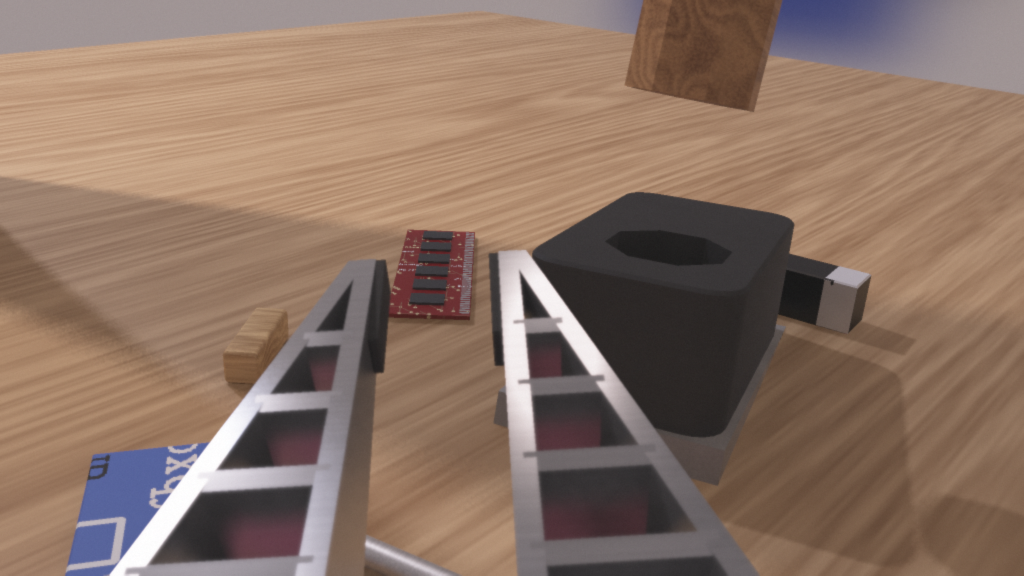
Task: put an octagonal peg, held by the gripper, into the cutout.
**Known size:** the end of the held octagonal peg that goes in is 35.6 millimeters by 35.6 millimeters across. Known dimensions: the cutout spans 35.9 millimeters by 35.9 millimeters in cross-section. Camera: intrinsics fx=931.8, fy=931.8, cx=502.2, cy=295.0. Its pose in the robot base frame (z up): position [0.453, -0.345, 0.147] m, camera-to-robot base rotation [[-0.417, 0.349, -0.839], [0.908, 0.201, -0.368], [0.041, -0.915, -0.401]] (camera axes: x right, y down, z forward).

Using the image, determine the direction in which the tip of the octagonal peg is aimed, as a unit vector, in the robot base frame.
[0.23, -0.07, -0.97]

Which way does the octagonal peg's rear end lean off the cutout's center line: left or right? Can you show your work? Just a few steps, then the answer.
Tip at (689, 98)
20 mm back along its center line: (706, 27)
If it were straight, that would be at (699, 26)
The difference has a component of 6.9 px right
At about 3.6 px/mm, that's 6.9 / 3.6 = 1.9 mm
Its rear end leans asin(1.9 / 20) = 5° that way, so its tip points left
Answer: right

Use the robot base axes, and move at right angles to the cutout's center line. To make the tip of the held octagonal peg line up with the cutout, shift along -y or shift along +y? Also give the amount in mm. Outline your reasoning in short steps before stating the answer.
Move right ≈ 0.0 mm, along [-0.22, 0.98, -0.02]
Move to the far side ≈ 0.0 mm, along [-0.97, -0.22, -0.08]
y: 0.0 × 0.98 + 0.0 × -0.22 = 0.0 mm
Answer: 0.0 mm

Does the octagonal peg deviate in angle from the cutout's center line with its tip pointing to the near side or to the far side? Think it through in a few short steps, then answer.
If it were straight, the octagonal peg would be seen about 84° from end-on
It's seen about 91° from end-on
Its rear end leans 91 - 84 = 7° to the far side, so its tip points to the near side
Answer: near side
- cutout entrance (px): (668, 246)
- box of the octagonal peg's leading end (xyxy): [626, 86, 752, 111]
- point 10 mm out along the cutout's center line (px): (673, 214)
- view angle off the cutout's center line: 75 degrees
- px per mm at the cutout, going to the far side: 0.9
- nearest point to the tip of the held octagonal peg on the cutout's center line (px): (689, 98)
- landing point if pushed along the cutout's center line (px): (668, 246)
